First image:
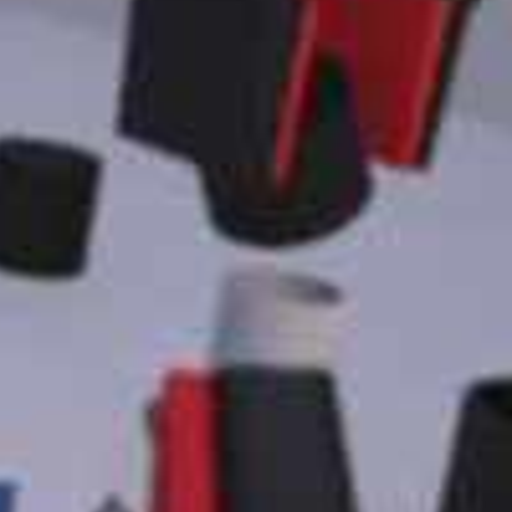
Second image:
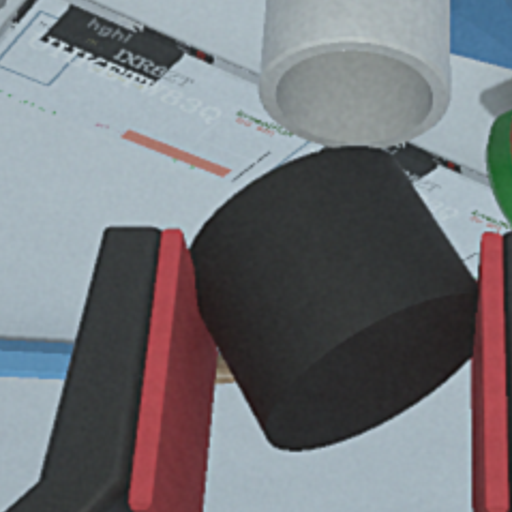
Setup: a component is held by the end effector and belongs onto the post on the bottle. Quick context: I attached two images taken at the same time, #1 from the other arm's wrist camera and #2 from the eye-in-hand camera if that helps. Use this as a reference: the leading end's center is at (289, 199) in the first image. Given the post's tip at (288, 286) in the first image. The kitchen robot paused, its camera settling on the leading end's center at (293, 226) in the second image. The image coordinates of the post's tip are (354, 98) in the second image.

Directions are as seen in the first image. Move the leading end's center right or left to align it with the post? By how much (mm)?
right, 1.8 mm
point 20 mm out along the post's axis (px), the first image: (320, 124)
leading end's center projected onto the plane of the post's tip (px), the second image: (299, 140)
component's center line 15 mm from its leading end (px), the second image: (380, 372)
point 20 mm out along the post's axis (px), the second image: (345, 318)
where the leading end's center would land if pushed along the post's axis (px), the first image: (276, 267)
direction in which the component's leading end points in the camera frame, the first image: [0.24, 0.78, 0.58]
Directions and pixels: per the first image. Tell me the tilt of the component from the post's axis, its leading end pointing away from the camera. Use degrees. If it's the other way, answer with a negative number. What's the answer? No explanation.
24
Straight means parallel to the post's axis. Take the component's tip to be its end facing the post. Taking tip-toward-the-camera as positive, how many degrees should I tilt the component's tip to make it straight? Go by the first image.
24 degrees
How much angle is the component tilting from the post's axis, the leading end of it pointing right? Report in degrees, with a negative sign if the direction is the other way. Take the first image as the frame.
19
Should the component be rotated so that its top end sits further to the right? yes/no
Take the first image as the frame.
yes
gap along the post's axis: 8.6 mm
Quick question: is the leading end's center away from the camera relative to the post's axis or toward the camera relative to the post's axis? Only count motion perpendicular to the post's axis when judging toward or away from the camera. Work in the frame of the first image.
away
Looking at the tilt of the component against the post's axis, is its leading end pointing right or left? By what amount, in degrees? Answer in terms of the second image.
left, 30 degrees
